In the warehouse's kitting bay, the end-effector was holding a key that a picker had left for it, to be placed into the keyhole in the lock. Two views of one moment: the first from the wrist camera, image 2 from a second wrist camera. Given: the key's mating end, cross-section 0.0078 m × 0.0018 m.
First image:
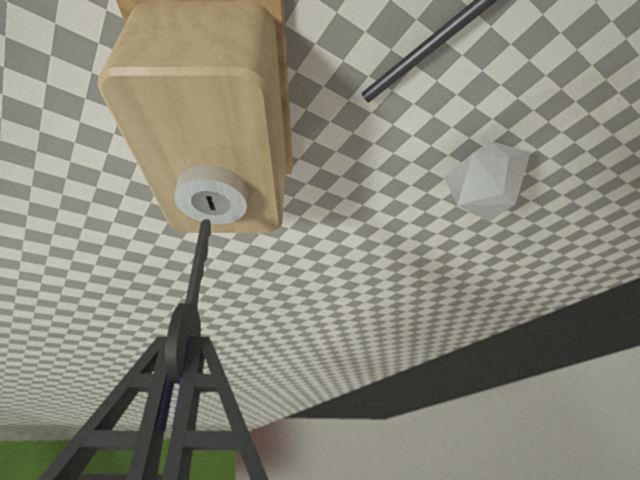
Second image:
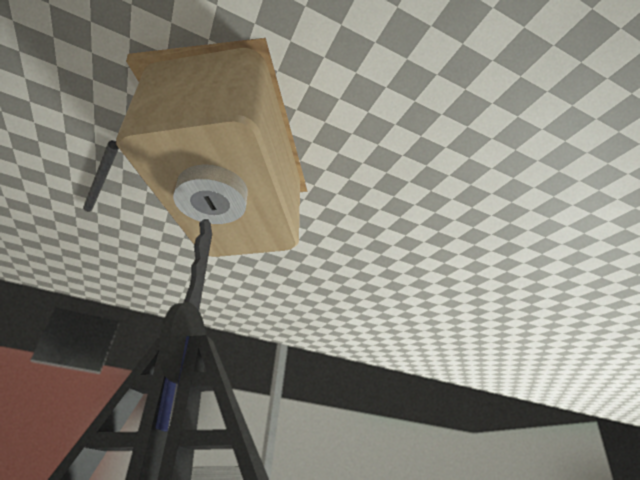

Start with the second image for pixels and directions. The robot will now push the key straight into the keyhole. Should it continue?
Yes. It's lined up and straight, so push it straight in.
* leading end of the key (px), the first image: [207, 221]
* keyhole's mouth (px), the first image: [210, 203]
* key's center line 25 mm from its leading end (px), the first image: [195, 287]
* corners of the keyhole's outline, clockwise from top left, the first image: [205, 196], [211, 196], [216, 210], [210, 210]
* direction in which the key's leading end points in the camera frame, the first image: [0.00, -0.83, 0.56]
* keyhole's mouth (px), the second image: [210, 203]
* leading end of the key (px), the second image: [206, 221]
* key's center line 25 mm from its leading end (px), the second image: [194, 287]
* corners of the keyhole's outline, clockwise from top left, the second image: [203, 196], [208, 195], [217, 209], [211, 210]
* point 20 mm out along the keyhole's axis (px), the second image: [201, 251]
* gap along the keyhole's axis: 7.8 mm
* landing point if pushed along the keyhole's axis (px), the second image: [210, 203]
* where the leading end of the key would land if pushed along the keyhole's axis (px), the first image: [210, 203]
